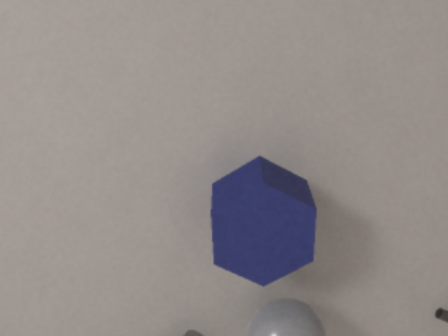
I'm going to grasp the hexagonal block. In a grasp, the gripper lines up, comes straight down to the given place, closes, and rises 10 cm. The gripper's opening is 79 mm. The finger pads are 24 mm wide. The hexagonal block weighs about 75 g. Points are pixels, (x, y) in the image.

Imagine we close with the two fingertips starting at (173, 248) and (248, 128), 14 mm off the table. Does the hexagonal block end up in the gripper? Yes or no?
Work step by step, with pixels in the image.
Way in: clear.
The fingers overlap it by 22 mm from their tips.
They meet a corner or a slope.
That's too steep for friction to hold.
Answer: No
